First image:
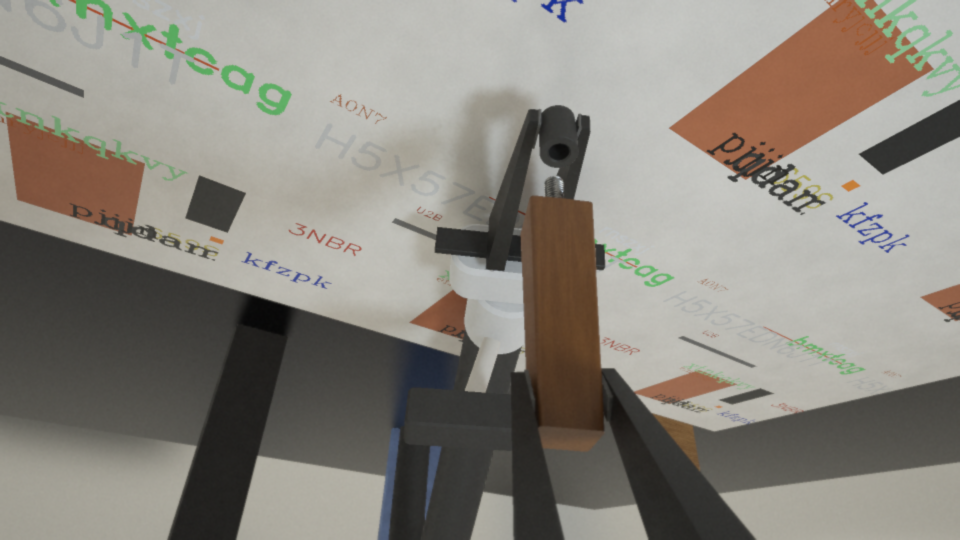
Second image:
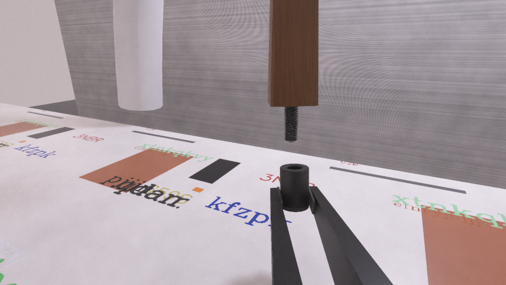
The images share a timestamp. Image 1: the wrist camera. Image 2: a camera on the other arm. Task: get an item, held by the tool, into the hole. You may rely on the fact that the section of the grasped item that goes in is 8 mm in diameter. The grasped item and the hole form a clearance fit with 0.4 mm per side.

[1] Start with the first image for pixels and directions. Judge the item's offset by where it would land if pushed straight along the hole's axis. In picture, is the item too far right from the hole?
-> No

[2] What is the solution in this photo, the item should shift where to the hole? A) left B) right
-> B

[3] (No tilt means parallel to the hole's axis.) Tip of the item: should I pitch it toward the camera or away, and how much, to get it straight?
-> Away, 4.4°

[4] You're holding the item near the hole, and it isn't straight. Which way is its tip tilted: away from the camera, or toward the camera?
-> toward

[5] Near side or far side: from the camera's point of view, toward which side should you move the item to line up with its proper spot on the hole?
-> Near side

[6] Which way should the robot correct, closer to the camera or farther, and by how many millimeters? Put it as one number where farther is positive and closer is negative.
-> -2 mm
